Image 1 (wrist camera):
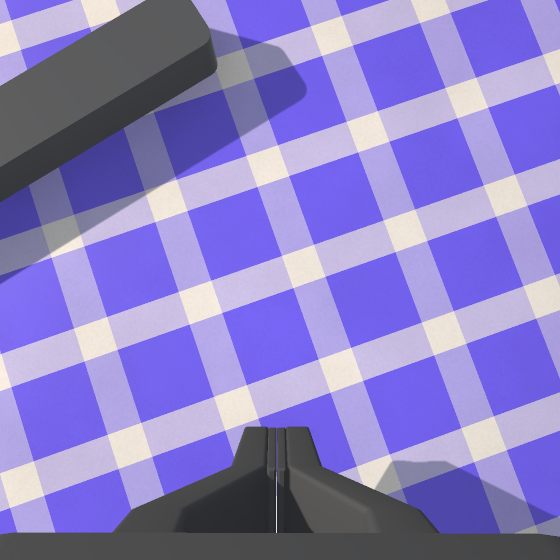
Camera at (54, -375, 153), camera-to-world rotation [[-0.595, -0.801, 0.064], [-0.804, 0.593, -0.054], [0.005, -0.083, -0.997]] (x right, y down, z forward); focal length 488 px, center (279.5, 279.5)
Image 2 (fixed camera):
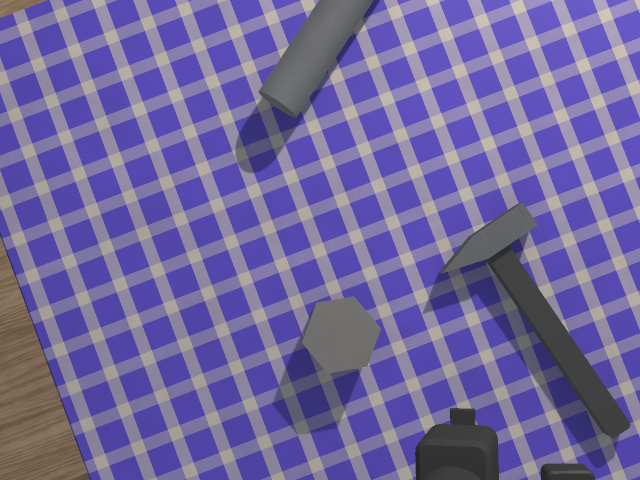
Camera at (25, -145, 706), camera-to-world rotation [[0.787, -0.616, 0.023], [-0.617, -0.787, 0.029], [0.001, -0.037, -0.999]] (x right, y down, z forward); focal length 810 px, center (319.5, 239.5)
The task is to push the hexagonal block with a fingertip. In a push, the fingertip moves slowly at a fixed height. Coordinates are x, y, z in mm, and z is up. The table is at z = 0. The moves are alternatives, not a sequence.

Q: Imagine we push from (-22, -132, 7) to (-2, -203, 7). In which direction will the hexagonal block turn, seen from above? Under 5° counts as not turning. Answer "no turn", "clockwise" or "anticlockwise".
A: anticlockwise

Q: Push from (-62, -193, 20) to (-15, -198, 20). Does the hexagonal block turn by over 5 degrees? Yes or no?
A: No

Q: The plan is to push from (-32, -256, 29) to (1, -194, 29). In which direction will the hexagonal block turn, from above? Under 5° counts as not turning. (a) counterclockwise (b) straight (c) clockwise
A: c

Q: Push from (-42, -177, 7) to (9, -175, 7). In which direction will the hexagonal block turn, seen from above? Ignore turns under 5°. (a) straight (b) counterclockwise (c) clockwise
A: c

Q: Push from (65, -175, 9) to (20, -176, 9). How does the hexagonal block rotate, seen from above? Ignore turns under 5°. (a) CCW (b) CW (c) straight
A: a

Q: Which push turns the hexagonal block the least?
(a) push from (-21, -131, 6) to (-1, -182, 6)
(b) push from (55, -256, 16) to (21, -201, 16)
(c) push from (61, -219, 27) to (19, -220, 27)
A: (a)

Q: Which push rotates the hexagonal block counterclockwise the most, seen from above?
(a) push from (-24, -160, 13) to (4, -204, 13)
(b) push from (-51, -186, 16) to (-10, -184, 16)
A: (a)
